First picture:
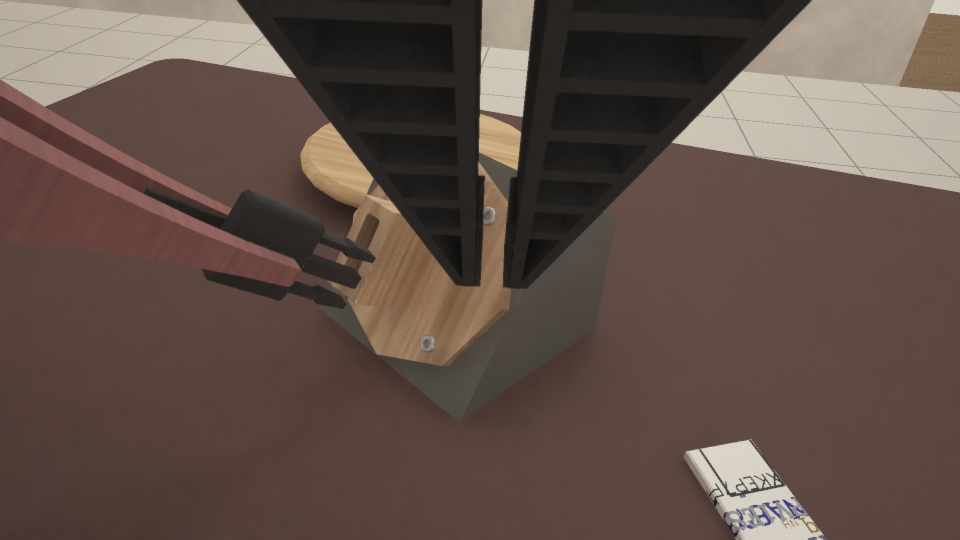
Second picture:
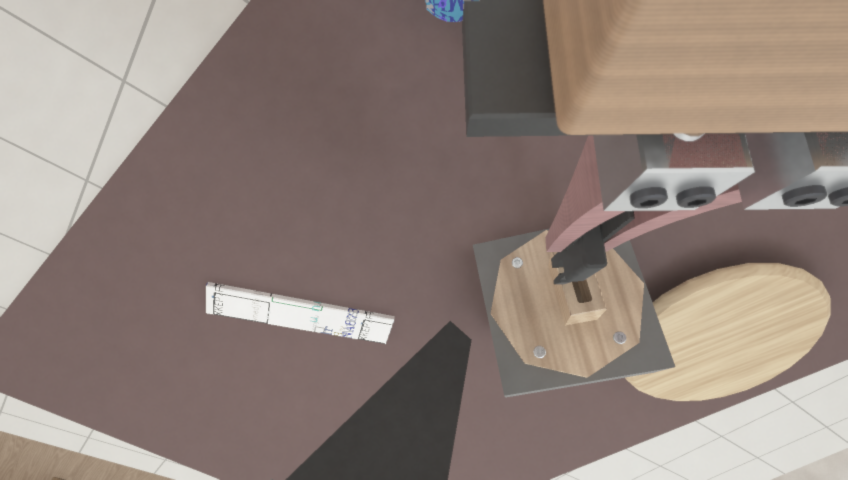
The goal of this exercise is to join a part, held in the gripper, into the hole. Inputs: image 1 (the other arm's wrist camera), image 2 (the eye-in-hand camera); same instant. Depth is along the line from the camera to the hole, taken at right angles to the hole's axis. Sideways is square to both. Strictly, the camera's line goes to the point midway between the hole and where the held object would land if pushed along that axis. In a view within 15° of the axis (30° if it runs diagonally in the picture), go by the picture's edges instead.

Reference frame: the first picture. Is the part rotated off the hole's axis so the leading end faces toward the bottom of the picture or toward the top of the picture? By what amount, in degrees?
8° down

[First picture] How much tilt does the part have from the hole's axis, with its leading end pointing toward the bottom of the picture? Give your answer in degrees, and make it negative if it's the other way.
8

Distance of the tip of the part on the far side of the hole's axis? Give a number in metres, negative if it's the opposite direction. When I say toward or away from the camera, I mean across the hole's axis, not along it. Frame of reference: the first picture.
-0.005

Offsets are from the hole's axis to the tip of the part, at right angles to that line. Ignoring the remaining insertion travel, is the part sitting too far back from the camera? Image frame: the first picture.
No.

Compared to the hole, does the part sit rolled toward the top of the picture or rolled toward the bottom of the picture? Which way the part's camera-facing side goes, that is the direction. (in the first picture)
Down

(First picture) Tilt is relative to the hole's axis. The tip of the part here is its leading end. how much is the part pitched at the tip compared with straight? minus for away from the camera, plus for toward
+7°
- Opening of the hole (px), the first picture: (359, 248)
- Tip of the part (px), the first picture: (355, 279)
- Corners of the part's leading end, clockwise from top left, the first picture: (368, 249), (376, 257), (343, 309), (336, 300)
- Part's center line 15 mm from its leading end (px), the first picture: (313, 264)
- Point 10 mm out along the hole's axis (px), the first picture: (335, 243)
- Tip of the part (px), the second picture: (557, 263)
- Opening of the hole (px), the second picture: (578, 278)
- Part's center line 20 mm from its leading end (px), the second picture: (571, 250)
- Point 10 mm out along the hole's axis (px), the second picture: (581, 271)
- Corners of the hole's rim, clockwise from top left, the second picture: (564, 256), (578, 253), (593, 300), (578, 303)
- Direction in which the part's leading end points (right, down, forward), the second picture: [0.02, 0.30, 0.95]
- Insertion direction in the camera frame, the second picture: [0.19, 0.35, 0.92]
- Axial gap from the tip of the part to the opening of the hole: 0.004 m
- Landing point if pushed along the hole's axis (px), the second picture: (556, 266)
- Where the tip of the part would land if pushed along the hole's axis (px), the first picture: (365, 280)
